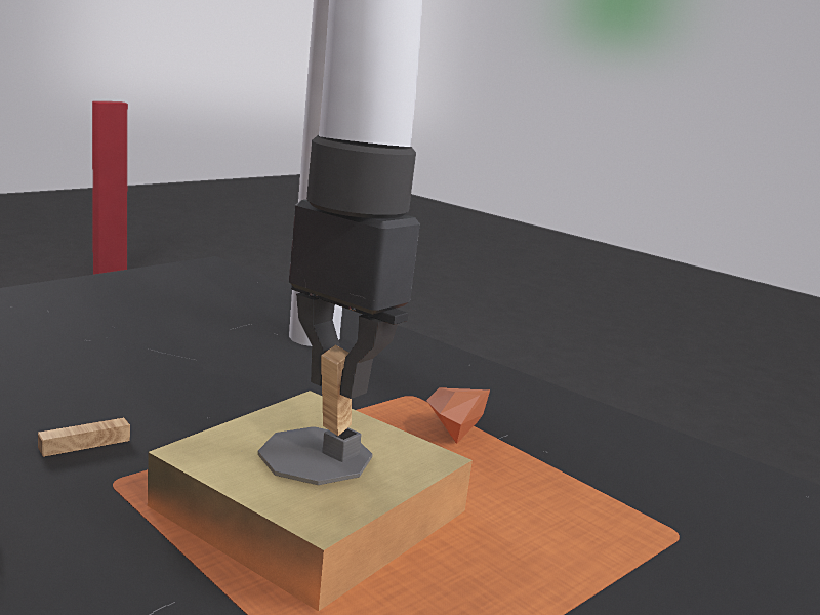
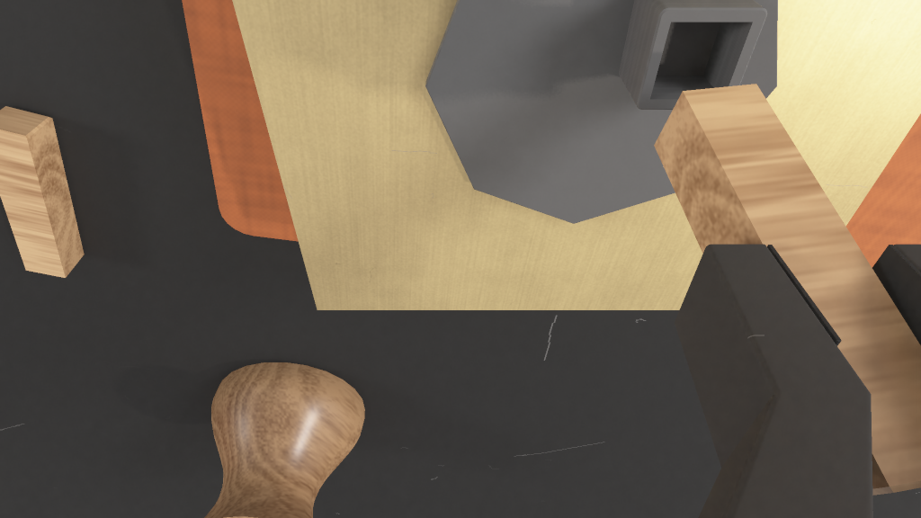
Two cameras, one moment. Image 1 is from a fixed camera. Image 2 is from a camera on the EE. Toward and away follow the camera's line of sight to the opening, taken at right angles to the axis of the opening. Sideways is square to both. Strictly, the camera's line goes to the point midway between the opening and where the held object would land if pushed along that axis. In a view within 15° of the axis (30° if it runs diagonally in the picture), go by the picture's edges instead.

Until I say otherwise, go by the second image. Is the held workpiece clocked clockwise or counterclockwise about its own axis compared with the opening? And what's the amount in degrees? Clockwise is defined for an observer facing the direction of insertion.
0°

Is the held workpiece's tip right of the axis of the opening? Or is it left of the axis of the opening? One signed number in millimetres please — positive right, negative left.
-5.1

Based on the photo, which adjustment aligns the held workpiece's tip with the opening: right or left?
Right

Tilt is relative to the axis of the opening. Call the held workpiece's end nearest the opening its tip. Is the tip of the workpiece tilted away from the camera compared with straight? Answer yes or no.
no

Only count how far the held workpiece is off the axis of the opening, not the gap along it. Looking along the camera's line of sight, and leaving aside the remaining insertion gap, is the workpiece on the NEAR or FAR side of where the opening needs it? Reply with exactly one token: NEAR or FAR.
FAR

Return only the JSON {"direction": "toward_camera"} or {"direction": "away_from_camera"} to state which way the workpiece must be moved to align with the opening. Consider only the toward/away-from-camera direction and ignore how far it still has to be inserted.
{"direction": "toward_camera"}
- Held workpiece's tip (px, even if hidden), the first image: [337, 426]
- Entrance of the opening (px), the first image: [342, 432]
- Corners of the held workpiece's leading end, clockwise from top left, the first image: [324, 427], [336, 417], [350, 425], [337, 435]
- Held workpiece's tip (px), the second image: [700, 113]
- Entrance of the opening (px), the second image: [698, 62]
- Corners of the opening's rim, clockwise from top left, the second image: [670, 22], [752, 22], [723, 99], [649, 99]
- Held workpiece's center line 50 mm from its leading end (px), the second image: [831, 359]
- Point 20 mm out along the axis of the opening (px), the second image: [740, 110]
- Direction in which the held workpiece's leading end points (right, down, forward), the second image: [-0.16, -0.86, 0.48]
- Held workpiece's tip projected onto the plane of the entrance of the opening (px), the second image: [688, 96]
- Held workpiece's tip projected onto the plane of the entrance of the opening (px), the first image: [336, 435]
